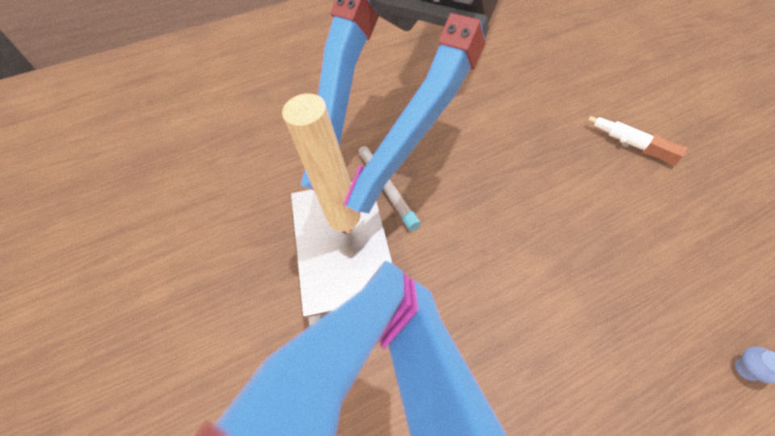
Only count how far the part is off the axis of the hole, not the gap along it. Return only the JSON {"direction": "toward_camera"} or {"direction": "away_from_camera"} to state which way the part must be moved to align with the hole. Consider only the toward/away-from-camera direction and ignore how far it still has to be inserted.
{"direction": "away_from_camera"}
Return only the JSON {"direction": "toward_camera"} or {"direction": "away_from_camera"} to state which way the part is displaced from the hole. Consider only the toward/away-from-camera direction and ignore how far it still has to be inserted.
{"direction": "toward_camera"}
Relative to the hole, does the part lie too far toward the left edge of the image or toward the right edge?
It lies too far toward the right edge.
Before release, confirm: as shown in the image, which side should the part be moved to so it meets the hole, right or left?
Left
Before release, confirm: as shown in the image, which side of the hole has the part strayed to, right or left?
Right
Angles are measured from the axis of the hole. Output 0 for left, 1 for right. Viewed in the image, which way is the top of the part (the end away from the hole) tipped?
0
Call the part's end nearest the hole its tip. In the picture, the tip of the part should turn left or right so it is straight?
left
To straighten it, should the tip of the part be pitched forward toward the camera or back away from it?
The tip should be pitched forward toward the camera.
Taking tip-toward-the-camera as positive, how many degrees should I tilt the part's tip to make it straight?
2 degrees
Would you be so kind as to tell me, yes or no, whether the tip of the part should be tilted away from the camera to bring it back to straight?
No
